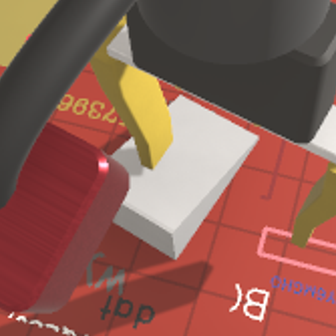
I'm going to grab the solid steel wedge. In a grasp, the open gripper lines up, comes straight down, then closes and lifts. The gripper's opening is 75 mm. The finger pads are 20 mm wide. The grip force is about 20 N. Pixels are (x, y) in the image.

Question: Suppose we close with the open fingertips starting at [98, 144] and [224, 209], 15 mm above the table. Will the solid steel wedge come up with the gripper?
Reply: Yes.
